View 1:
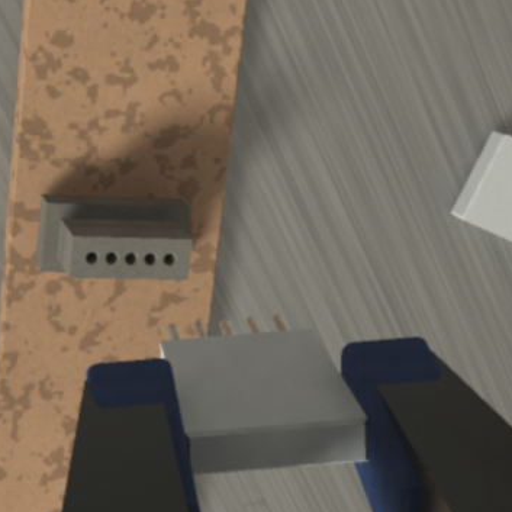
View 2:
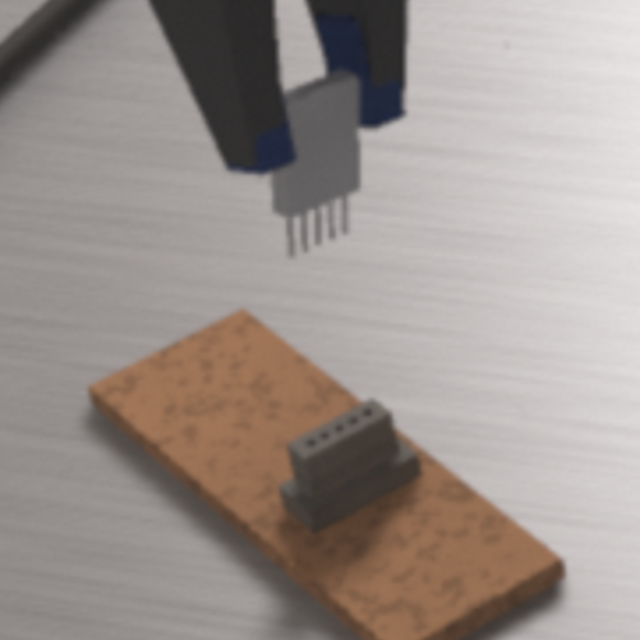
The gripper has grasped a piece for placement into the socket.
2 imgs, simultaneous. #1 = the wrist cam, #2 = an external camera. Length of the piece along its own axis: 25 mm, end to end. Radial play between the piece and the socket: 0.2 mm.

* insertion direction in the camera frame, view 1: [-0.18, -0.21, 0.96]
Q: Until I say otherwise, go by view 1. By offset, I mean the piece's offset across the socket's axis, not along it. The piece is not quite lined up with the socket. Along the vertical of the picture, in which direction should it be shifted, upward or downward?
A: Downward
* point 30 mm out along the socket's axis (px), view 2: (303, 264)
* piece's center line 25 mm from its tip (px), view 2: (313, 88)
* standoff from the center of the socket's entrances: 35.8 mm
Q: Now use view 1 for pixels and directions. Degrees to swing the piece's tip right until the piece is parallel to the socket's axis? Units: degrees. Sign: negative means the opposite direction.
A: -10
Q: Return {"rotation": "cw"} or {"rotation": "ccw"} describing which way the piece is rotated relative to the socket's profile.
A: {"rotation": "ccw"}
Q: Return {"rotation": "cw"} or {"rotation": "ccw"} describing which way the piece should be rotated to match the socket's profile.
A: {"rotation": "cw"}
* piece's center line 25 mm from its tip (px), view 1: (276, 445)
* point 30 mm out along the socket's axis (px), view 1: (205, 353)
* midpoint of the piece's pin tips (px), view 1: (224, 323)
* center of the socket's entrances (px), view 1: (131, 258)
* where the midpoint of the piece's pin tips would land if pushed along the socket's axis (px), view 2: (361, 441)
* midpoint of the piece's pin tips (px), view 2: (318, 244)
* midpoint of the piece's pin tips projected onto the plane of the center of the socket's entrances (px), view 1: (131, 216)
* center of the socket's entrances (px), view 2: (339, 427)
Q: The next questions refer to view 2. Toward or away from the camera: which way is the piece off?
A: Toward the camera
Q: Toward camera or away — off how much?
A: 4.8 mm toward the camera.
